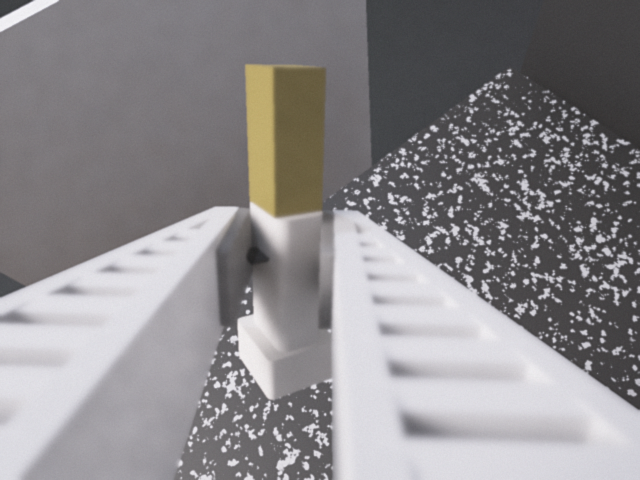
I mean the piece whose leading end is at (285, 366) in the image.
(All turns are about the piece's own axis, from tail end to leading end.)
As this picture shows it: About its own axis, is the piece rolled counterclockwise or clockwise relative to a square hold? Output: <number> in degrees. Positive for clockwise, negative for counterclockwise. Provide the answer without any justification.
-31.1
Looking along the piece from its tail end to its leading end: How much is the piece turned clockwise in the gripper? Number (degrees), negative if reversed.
-31.1
